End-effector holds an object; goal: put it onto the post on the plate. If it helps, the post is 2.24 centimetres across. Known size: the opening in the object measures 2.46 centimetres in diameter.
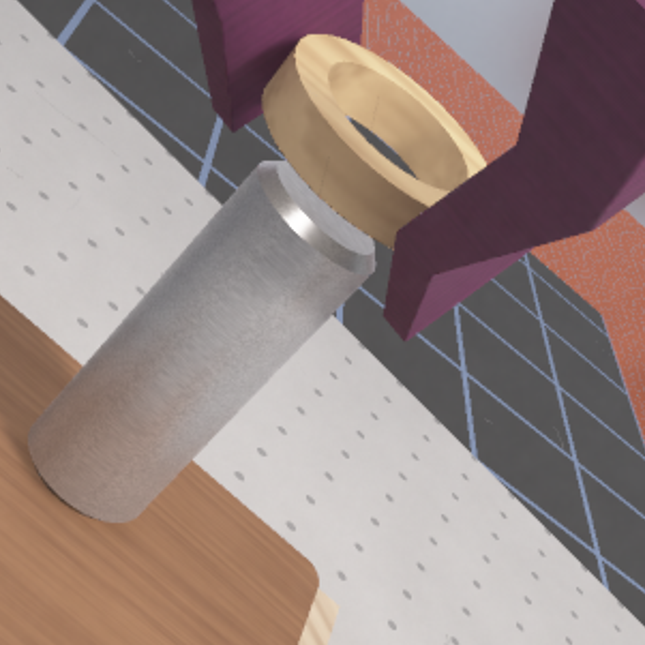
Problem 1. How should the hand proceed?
Swing the object's tail end 2.6° to the right and 7.9° further from the camera, pivoting on its leading end. Then slide it straight on.
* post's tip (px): (326, 207)
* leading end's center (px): (364, 167)
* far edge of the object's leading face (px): (395, 133)
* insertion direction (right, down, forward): [-0.66, 0.62, 0.42]
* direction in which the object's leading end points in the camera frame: [-0.60, 0.59, 0.54]
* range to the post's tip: 19.1 cm
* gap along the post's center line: 8 mm
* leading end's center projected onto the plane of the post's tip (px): (328, 207)
